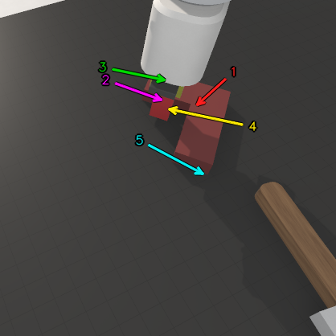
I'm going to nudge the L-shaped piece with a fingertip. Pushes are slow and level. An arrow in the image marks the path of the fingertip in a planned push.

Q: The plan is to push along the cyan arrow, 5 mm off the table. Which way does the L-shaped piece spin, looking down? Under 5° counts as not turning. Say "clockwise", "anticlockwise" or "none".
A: anticlockwise
